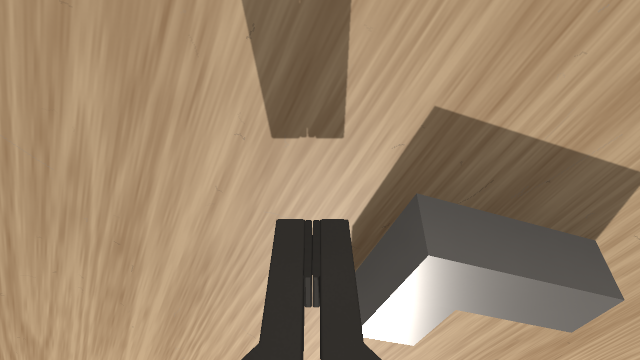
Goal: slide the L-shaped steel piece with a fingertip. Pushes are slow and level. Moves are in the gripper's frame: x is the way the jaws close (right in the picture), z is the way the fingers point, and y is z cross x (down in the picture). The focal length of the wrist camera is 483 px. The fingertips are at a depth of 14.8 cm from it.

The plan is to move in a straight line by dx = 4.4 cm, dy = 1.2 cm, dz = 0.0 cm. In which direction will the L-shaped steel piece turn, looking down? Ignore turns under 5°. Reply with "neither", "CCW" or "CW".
CW

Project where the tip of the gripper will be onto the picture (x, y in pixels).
(448, 259)
